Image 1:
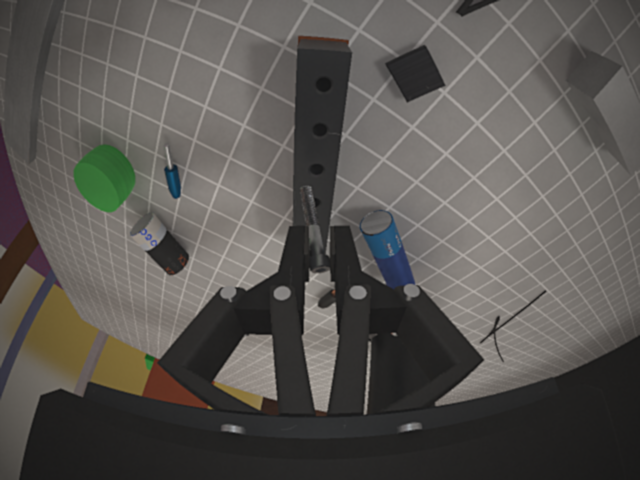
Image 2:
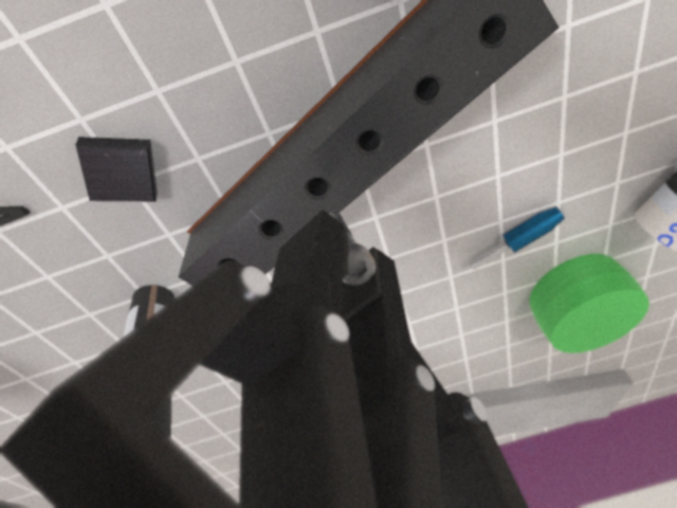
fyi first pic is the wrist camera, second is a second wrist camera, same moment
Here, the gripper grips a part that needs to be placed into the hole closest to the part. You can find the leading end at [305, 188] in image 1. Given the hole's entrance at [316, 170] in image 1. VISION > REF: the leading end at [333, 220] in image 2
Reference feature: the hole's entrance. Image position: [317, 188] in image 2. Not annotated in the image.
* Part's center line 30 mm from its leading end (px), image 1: [317, 254]
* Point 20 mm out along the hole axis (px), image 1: [316, 198]
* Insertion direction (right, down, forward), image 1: [-0.01, -0.74, 0.67]
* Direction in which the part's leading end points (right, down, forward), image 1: [-0.17, -0.89, 0.43]
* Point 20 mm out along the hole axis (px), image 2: [321, 228]
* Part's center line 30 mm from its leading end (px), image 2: [351, 257]
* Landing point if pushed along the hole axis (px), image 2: [330, 196]
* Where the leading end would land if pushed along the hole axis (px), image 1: [306, 171]
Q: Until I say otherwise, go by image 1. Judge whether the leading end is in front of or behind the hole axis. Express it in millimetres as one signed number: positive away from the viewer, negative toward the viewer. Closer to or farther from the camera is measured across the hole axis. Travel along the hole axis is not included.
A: 0.8
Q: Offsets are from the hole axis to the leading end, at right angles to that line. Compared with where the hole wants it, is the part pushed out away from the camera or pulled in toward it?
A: Pushed out
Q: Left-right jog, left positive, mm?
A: -4.5 mm
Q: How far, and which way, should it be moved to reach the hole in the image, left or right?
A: 4.5 mm right
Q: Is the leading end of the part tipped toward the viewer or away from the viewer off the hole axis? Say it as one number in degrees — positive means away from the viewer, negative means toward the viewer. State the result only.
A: -16
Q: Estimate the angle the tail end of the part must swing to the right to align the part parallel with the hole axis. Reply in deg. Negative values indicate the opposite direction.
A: -10
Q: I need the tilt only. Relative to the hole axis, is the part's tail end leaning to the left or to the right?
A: Right
